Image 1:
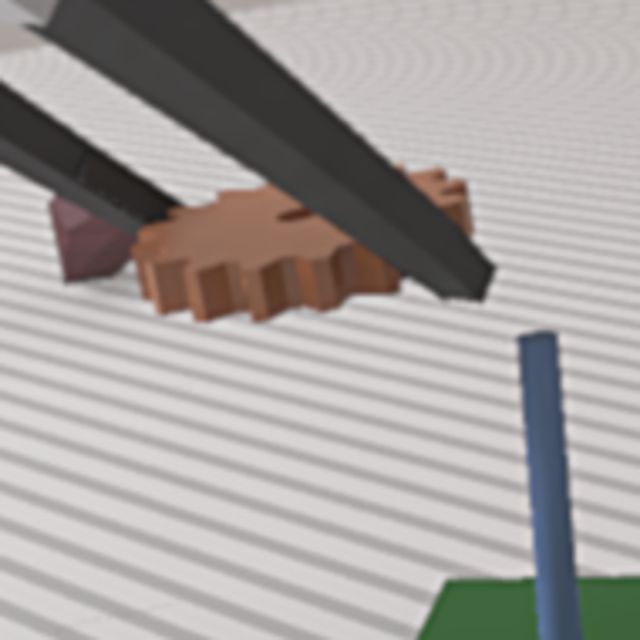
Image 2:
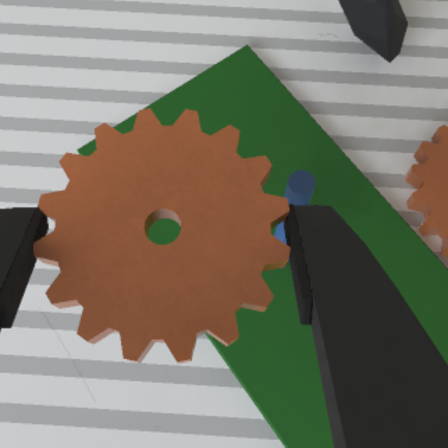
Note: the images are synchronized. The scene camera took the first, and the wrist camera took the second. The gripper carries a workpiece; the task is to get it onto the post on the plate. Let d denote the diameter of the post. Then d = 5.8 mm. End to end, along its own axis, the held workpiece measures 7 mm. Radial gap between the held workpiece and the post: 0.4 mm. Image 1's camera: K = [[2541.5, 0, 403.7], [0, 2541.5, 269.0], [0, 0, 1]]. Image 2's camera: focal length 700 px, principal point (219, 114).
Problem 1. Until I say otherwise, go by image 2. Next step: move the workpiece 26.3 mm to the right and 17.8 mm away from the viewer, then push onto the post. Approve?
Not yet. Tilt the workpiece's tail end 6 degrees away from the viewer, pivoting on its bottom. Then make that move, and push it straight on.
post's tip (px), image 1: (537, 335)
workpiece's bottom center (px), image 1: (309, 265)
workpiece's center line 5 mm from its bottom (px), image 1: (302, 230)
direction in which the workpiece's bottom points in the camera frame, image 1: [0.17, 0.94, 0.29]
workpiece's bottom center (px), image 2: (165, 235)
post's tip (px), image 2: (301, 182)
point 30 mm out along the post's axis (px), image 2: (321, 117)
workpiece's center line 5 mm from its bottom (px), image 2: (163, 229)
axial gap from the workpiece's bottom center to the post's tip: 10.0 mm
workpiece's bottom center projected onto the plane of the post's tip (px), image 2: (168, 250)
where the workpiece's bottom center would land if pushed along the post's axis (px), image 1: (316, 335)

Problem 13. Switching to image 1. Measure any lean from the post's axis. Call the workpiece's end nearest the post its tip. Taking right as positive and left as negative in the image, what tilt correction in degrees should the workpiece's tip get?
-5°

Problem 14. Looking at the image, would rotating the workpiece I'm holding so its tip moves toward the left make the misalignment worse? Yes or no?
No
